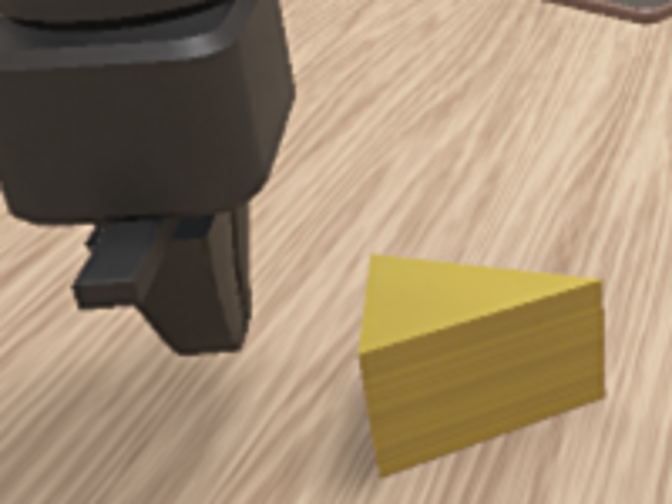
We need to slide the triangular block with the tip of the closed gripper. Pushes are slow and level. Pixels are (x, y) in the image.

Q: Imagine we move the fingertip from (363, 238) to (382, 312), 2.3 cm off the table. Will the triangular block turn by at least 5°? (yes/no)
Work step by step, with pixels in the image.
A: In the image, it goes mostly down.
The center of mass is at (452, 355). Projected to the push's height, it's at (450, 337).
The push's line passes left of the center of mass.
Pushing down, left of the center of mass, turns it counterclockwise.
Answer: yes
